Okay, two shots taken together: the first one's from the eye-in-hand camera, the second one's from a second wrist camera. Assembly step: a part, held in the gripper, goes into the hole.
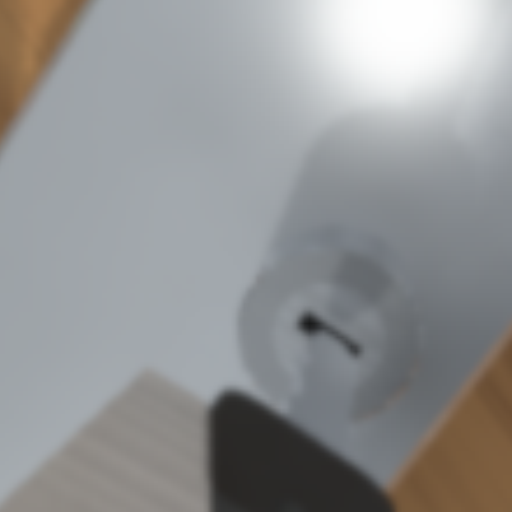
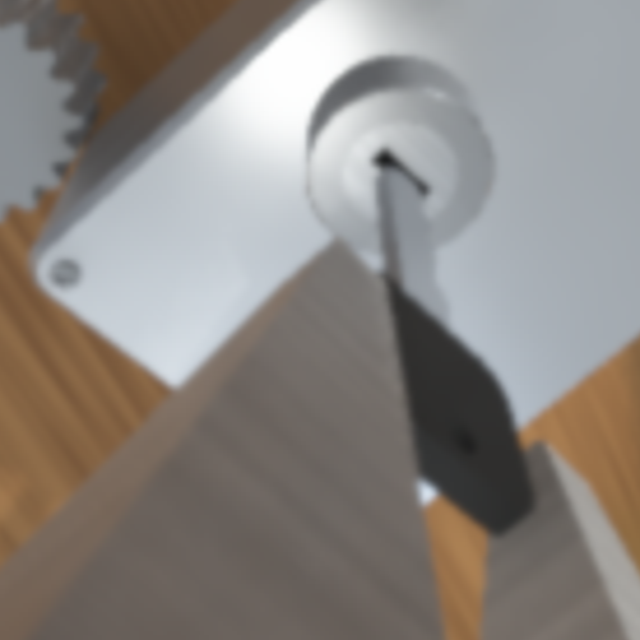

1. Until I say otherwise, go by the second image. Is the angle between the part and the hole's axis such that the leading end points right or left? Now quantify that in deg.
0.0°
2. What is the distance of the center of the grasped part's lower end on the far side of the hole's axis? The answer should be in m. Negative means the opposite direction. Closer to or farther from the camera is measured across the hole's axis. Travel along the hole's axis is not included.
0.0000
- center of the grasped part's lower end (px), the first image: x=327, y=343
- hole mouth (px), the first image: x=328, y=337
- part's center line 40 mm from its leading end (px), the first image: x=291, y=497
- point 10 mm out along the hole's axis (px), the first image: x=322, y=364
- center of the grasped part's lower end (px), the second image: x=402, y=183
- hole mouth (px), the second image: x=400, y=175
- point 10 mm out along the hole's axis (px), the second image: x=407, y=214
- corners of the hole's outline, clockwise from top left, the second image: x=368, y=159, x=385, y=145, x=432, y=190, x=416, y=204
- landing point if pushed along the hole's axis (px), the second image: x=401, y=175
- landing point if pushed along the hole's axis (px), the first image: x=328, y=337
